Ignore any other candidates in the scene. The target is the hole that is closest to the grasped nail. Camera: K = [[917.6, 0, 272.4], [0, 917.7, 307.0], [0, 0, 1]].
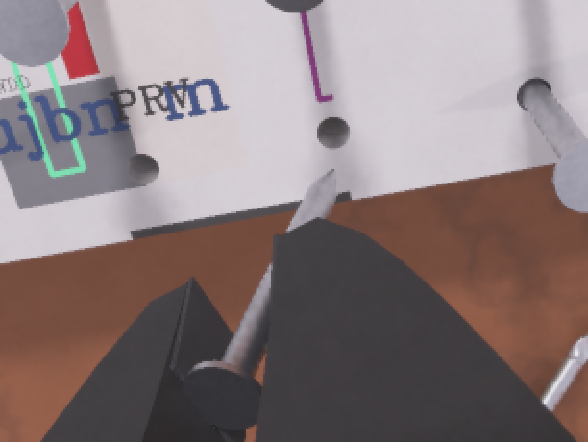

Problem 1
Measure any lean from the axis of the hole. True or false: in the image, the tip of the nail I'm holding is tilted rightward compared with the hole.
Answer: True
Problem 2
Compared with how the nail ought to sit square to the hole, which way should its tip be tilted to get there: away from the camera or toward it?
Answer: Away from the camera
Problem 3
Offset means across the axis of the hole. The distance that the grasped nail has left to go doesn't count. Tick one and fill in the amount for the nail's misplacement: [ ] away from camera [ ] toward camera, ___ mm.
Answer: Away from camera, 2.7 mm
